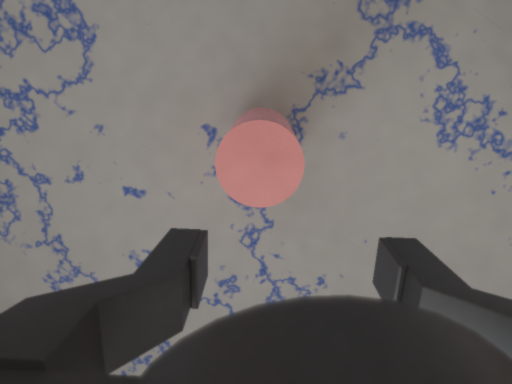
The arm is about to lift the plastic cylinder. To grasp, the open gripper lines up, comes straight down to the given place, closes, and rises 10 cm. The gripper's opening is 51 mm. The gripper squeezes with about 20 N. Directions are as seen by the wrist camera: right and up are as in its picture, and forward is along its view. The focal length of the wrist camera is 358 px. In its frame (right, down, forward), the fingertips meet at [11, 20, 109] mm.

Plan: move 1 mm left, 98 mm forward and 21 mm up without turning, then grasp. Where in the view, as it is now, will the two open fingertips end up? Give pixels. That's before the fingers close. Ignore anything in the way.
[228, 187] and [316, 191]

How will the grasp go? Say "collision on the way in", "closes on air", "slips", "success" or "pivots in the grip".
collision on the way in

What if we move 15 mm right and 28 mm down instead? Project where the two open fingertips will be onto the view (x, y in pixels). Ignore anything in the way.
[257, 342] and [425, 350]

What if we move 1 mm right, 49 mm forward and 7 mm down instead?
[225, 249] and [341, 254]

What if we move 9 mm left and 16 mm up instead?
[180, 201] and [346, 208]

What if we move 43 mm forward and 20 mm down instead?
[221, 282] and [341, 288]

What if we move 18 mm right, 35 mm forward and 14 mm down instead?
[265, 272] and [392, 278]

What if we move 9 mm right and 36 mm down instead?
[237, 370] and [405, 378]

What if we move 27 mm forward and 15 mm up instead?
[217, 202] and [351, 208]

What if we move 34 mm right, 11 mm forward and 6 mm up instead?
[313, 229] and [466, 235]
